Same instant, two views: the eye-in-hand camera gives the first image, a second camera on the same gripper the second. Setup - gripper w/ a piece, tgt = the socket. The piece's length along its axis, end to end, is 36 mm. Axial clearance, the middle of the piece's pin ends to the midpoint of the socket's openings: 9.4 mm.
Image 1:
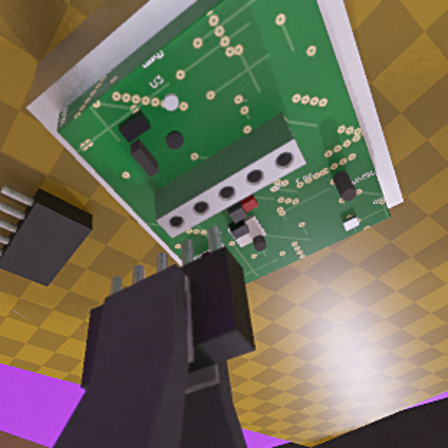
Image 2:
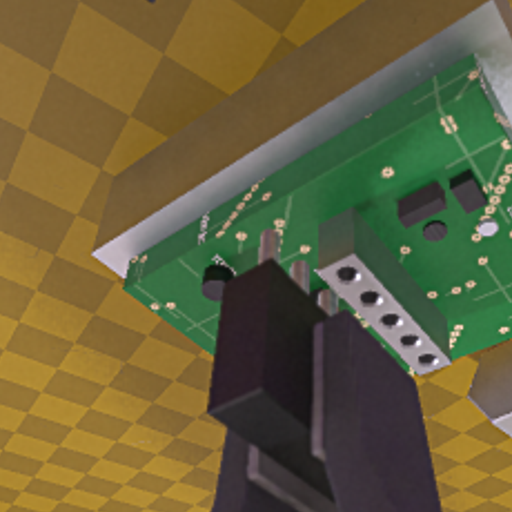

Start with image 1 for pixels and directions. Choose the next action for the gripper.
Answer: Tilt the piece's back end 3.3 degrees to the right, pivoting on its leading end. Shift the piece 20 mm to the right and 9 mm toward the viewer. Then guide it straight in.
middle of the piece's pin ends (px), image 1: [162, 256]
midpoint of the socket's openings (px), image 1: [227, 193]
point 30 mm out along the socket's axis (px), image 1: [247, 277]
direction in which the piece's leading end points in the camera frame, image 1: [0.01, -0.79, 0.61]
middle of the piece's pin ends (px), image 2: [327, 296]
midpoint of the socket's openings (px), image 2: [390, 321]
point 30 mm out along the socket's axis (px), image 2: [397, 449]
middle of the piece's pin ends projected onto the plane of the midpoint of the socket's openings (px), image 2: [327, 257]
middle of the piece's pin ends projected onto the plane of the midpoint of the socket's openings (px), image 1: [160, 233]
